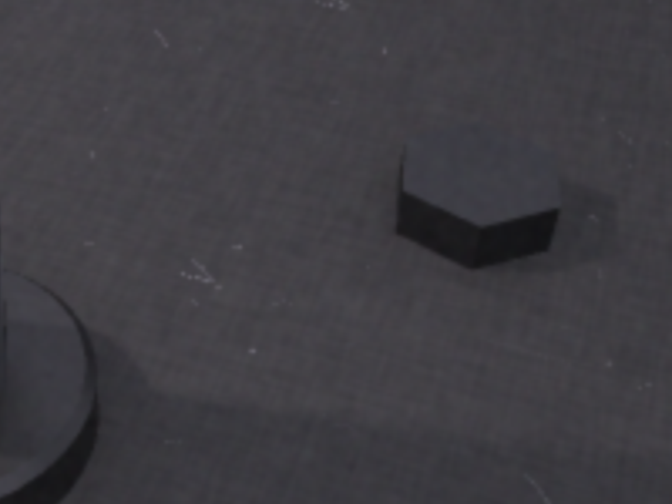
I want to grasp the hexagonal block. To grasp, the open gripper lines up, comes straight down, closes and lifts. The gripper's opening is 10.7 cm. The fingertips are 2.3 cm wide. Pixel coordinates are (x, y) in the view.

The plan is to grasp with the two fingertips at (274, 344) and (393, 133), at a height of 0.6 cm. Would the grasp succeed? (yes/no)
no
